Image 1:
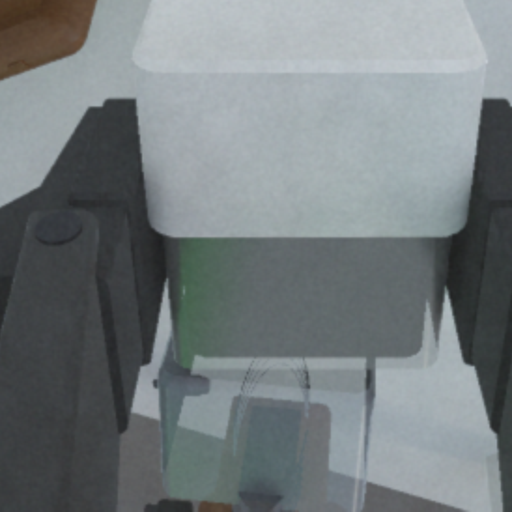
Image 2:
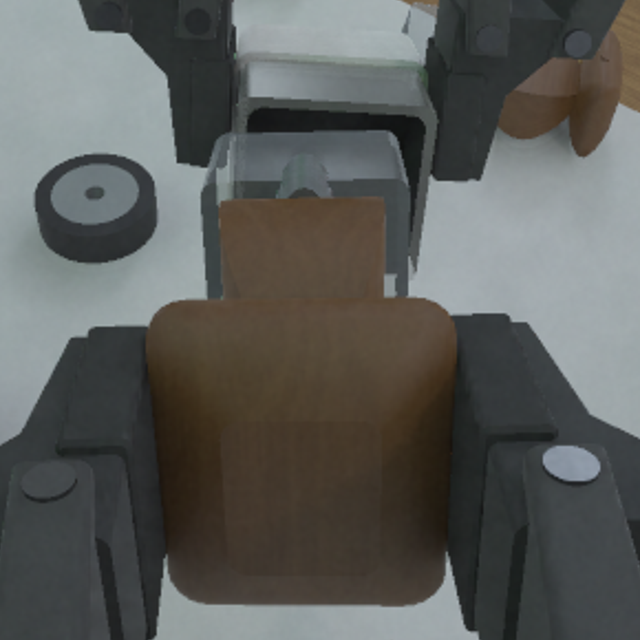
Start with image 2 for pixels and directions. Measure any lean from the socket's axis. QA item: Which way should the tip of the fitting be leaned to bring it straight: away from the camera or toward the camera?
The tip should be leaned 2° toward the camera.

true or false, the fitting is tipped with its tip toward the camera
false

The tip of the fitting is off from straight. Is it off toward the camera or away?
away

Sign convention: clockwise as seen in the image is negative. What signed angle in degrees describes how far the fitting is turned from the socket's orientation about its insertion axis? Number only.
5

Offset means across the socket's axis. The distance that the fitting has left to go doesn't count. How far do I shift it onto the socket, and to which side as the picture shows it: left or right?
4.3 mm to the right

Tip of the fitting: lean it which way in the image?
Left

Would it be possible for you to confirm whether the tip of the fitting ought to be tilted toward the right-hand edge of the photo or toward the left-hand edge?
It ought to be tilted toward the left-hand edge.

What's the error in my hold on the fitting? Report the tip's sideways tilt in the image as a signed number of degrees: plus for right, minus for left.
2°
